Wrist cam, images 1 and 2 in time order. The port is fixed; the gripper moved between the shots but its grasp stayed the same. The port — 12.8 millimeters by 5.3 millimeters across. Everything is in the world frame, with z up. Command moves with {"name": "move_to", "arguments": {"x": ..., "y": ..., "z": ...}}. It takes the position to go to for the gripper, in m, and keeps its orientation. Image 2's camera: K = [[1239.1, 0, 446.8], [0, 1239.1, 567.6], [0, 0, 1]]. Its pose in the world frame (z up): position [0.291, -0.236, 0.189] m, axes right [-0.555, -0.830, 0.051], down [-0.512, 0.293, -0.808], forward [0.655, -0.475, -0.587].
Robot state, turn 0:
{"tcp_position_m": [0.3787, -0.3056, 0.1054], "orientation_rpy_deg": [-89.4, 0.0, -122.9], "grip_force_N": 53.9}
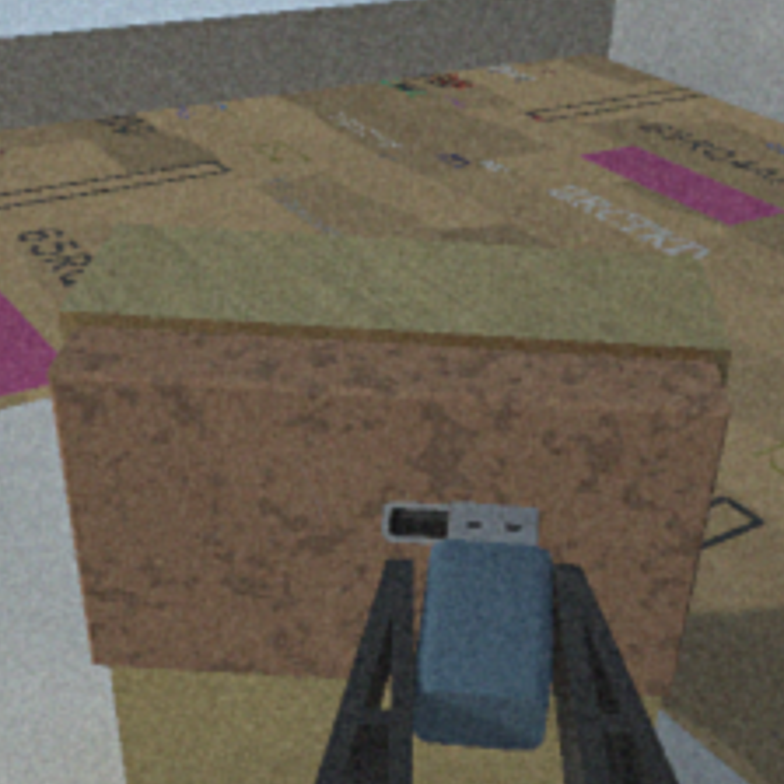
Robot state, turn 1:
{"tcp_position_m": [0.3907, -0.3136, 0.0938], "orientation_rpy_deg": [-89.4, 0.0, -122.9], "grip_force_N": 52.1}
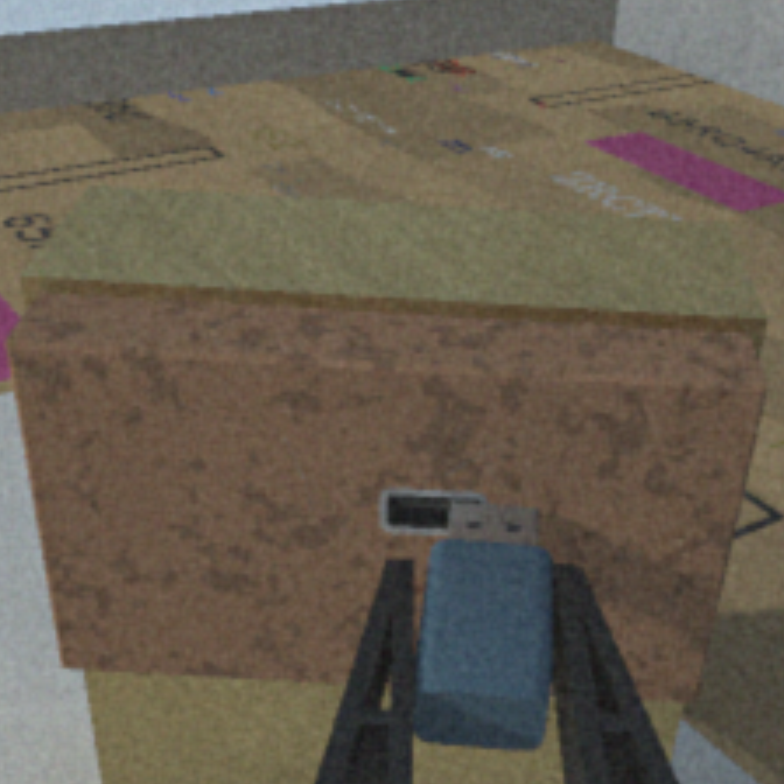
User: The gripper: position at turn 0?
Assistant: [0.3787, -0.3056, 0.1054]
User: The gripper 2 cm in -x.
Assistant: {"name": "move_to", "arguments": {"x": 0.3707, "y": -0.3136, "z": 0.0938}}
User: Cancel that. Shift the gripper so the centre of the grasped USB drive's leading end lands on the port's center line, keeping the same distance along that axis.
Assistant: {"name": "move_to", "arguments": {"x": 0.3955, "y": -0.3067, "z": 0.0937}}
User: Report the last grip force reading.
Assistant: 52.1 N
